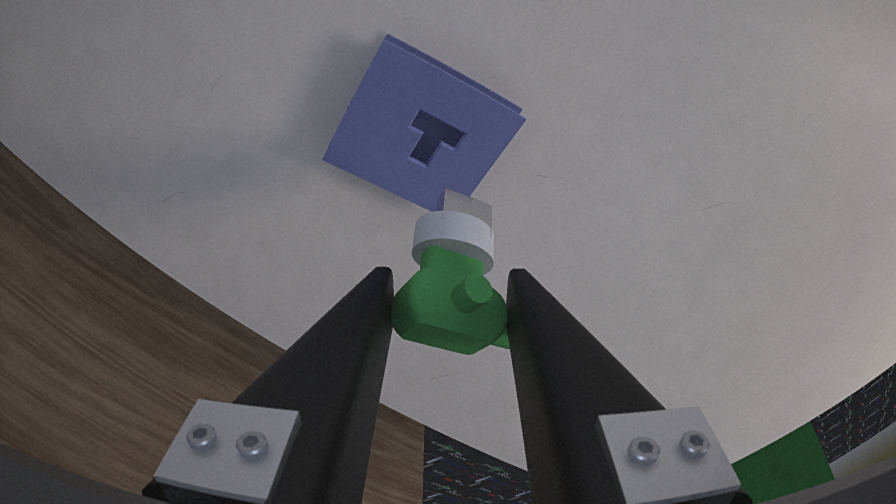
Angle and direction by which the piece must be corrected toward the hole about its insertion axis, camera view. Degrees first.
3° clockwise

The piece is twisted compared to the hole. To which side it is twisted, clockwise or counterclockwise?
Counterclockwise

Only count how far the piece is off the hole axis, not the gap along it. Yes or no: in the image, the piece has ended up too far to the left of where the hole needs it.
No

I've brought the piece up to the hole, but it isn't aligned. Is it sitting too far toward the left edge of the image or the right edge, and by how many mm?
The right edge, 9.1 mm

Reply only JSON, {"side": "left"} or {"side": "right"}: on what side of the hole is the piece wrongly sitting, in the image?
{"side": "right"}

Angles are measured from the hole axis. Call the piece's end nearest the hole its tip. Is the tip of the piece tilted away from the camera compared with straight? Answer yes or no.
no

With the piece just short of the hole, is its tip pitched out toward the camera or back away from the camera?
Out toward the camera

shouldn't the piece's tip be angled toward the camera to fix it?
no

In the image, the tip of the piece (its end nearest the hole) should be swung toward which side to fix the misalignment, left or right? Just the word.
left

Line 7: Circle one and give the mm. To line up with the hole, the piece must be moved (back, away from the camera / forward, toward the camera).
Forward, toward the camera, 11.6 mm

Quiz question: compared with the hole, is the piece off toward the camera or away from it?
Away from it

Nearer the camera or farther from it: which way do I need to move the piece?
Nearer the camera.
